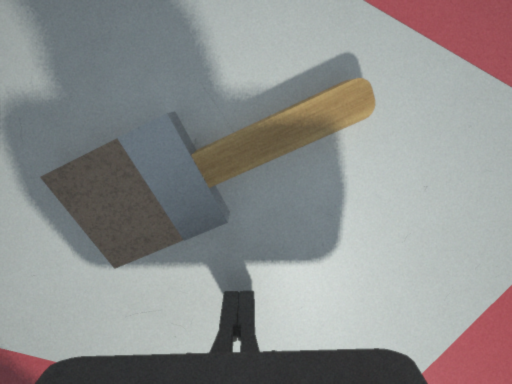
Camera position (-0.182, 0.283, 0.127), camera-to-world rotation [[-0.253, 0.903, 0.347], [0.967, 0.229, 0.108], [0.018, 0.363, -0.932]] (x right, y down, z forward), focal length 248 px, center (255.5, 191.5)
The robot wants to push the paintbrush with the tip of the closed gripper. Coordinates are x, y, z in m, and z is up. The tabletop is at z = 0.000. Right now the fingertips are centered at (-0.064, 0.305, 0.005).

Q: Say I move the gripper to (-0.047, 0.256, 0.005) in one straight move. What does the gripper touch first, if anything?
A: Nothing
